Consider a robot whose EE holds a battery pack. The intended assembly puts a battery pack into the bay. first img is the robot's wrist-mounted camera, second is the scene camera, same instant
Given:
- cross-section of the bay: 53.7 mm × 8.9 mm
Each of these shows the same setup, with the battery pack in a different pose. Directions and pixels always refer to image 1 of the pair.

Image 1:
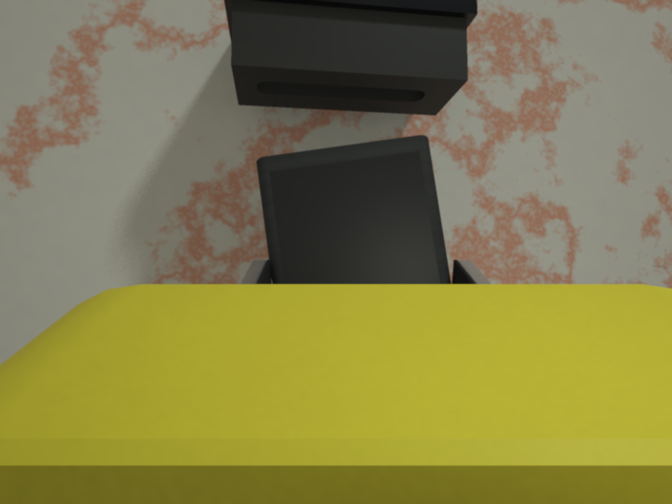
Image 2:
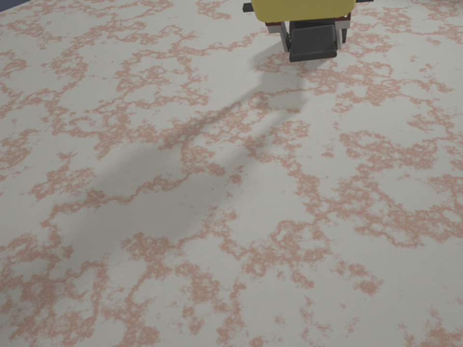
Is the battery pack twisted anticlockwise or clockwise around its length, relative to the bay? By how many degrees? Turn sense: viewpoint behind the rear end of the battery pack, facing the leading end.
7.7° anticlockwise
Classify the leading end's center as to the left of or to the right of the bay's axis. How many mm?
0.1 mm left
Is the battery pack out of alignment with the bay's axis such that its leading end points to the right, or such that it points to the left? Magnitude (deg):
8.0° left
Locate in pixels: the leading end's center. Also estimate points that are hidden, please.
(341, 148)
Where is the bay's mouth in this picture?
(342, 92)

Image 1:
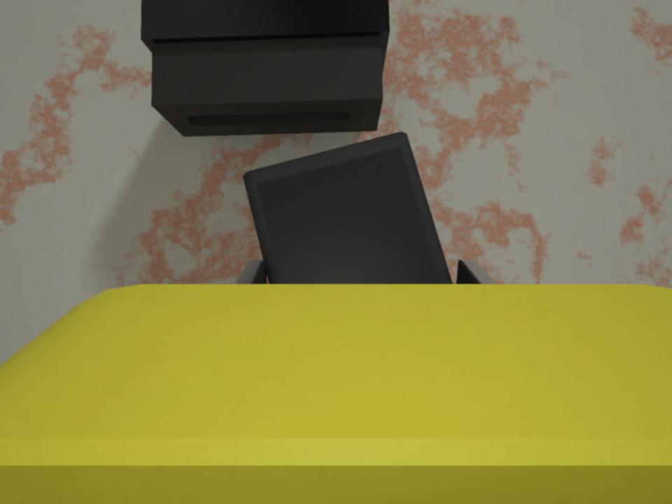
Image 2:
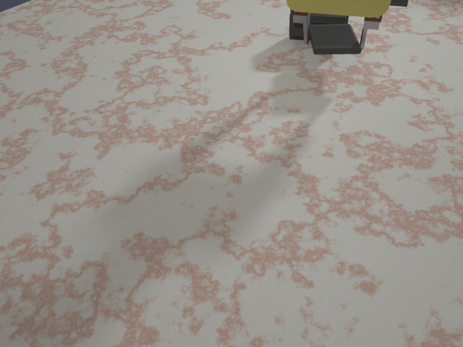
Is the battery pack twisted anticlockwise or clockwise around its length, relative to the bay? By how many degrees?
1.1° clockwise
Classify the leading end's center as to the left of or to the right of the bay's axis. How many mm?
17.5 mm right
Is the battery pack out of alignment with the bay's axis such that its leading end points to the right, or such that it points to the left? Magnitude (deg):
13.4° left
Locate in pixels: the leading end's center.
(324, 154)
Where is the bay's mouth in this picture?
(269, 118)

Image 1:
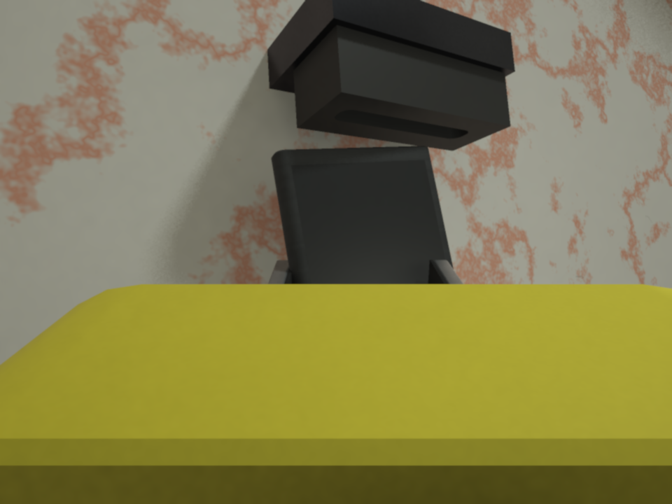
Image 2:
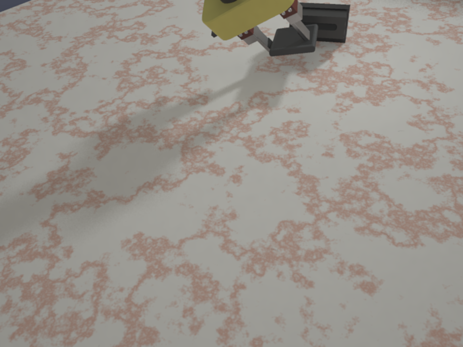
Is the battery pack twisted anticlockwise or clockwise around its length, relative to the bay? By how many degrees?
8.5° anticlockwise
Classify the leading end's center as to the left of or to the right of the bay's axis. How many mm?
17.3 mm left
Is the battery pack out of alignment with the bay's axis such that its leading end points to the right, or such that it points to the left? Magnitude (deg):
6.3° left
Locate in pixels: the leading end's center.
(353, 151)
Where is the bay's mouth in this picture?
(406, 125)
